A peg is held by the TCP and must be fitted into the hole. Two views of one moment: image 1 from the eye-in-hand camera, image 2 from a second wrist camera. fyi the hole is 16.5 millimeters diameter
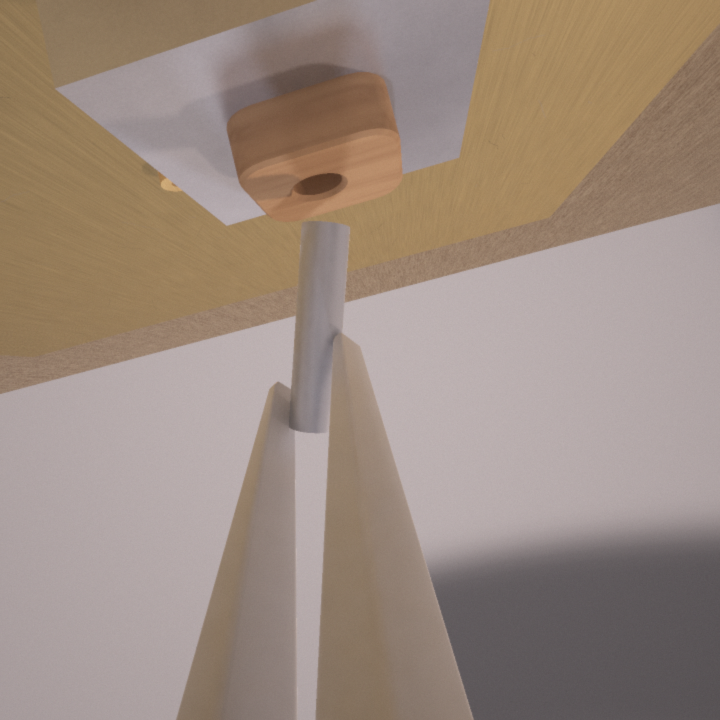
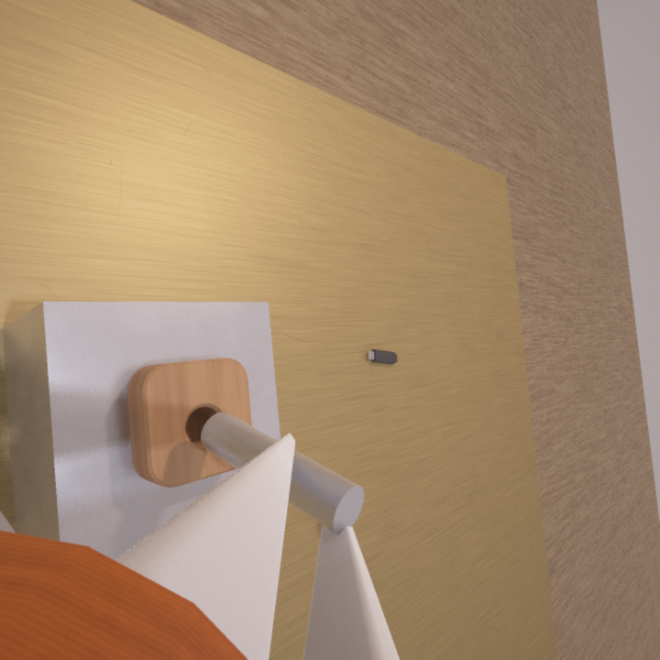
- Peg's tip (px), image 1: [326, 225]
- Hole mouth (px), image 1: [319, 188]
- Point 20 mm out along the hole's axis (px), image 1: [333, 246]
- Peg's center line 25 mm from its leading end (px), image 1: [320, 303]
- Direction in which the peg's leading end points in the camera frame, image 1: [0.08, -0.99, -0.10]
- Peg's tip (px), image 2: [217, 430]
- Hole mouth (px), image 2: [205, 426]
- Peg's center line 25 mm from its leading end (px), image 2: [259, 455]
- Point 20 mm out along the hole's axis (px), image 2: [229, 429]
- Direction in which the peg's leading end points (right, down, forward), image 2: [-0.76, -0.23, 0.60]
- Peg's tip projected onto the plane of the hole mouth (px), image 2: [201, 428]
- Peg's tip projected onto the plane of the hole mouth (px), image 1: [316, 186]
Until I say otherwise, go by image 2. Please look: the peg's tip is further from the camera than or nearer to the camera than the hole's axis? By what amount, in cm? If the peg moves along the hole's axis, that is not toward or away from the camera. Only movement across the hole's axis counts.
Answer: Nearer, 0.14 cm
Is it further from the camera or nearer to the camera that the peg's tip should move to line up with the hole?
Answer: Further
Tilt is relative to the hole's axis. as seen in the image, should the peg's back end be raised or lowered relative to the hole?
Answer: it should be raised.
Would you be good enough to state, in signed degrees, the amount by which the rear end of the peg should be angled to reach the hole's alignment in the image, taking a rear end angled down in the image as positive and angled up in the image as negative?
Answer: -16°
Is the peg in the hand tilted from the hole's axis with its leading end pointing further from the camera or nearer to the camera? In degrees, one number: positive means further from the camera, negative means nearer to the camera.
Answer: -13
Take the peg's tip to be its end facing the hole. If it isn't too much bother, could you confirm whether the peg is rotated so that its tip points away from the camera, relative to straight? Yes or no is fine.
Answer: No
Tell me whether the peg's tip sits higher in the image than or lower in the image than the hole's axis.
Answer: Lower
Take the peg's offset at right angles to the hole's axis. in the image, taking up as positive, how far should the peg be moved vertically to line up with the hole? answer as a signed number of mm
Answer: +1.1 mm
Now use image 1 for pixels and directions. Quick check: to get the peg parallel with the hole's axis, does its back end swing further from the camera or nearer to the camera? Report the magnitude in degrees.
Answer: Nearer, 10°
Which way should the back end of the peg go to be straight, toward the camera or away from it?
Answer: Toward the camera, by 10°.
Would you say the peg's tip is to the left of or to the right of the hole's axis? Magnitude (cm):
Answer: Left, 0.08 cm
